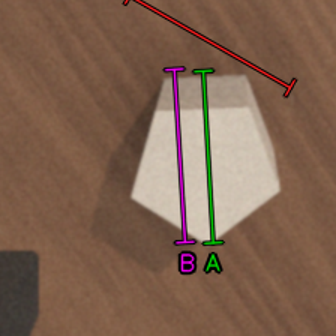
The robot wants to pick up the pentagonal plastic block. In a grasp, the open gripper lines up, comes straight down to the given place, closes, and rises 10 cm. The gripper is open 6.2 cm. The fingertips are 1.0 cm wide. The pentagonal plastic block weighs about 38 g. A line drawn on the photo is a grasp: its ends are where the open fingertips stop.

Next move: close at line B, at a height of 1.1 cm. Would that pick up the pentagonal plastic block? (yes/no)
yes
